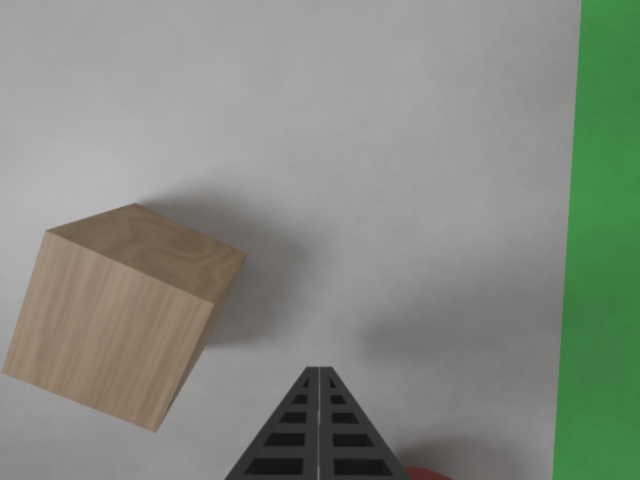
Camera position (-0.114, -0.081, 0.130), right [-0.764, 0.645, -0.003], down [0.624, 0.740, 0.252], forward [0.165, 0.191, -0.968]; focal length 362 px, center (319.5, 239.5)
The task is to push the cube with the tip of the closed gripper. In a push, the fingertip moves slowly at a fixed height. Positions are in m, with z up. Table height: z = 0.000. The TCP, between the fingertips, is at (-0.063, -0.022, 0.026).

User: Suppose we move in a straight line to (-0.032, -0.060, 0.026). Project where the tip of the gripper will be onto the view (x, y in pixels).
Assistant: (171, 362)

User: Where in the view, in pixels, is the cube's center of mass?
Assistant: (144, 304)

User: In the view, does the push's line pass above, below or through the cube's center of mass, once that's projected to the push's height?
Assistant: Below it

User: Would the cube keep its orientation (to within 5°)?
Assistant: No.

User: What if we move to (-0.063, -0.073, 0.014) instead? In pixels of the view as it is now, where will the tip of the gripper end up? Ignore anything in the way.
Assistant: (223, 264)

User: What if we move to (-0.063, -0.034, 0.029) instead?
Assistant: (294, 368)
